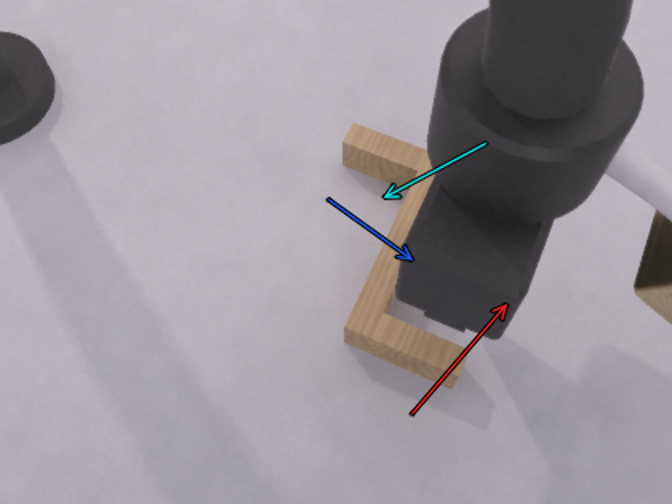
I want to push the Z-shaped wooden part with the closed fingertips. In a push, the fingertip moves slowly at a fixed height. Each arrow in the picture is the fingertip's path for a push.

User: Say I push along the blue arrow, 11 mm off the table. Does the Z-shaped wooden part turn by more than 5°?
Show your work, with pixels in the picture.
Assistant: The push goes from (328, 199) to (411, 259).
In the picture, it goes mostly right.
The center of mass is at (399, 248).
The push's line passes through the center of mass.
Pushing right, through the center of mass, slides it with almost no turn.
Answer: No.
